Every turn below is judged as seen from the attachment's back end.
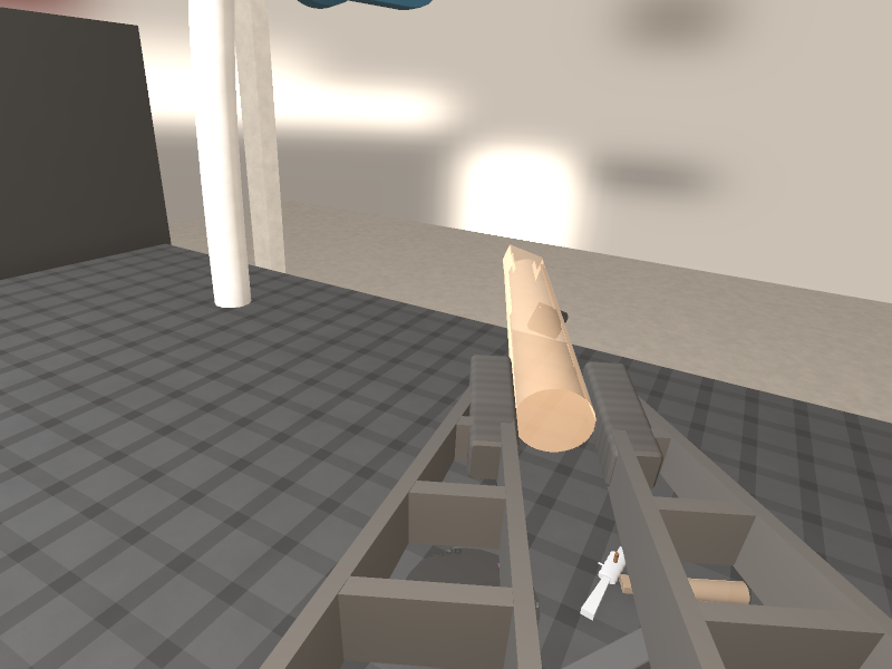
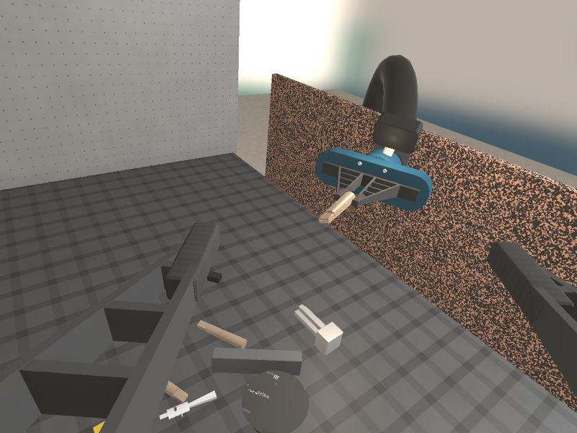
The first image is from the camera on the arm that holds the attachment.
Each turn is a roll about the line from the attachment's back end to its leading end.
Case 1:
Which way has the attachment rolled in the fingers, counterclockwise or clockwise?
clockwise

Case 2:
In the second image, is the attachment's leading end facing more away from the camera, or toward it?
toward
